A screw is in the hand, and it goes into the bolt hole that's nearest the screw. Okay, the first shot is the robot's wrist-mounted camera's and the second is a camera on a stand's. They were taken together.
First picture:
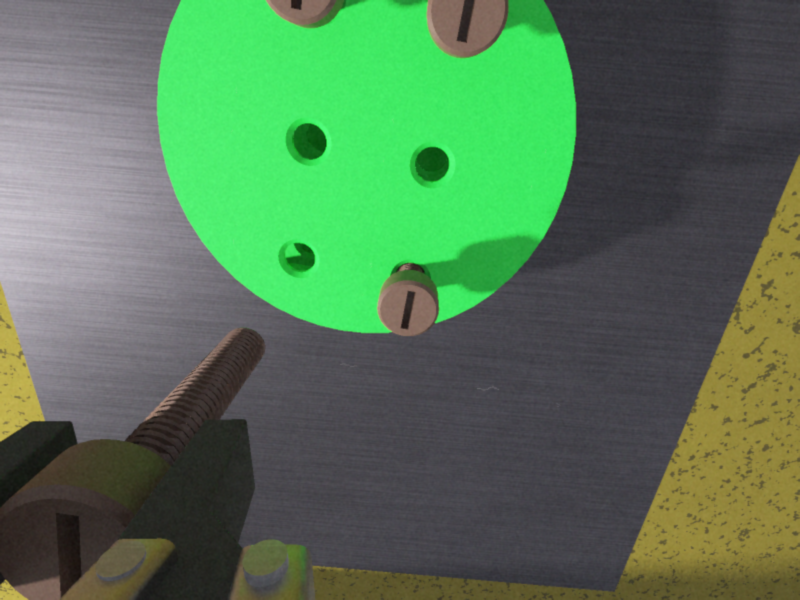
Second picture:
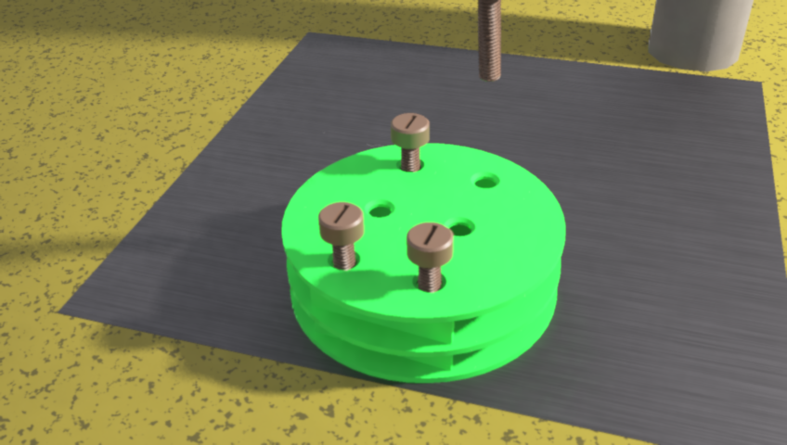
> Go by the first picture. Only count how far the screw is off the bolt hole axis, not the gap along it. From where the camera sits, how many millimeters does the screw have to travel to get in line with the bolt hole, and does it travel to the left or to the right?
1.1 mm, to the left

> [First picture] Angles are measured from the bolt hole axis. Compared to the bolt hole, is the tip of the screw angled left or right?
Left.

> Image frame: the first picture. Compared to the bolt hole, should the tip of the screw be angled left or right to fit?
Right.

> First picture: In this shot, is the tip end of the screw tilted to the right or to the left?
It's tilted to the left.

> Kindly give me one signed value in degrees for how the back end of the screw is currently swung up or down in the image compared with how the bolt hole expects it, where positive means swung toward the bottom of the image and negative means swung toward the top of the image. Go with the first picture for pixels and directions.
-7.5°

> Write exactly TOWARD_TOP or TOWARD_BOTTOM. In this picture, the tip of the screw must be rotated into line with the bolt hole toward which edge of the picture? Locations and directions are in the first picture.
TOWARD_TOP

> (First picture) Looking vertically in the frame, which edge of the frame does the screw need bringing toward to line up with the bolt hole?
The top edge
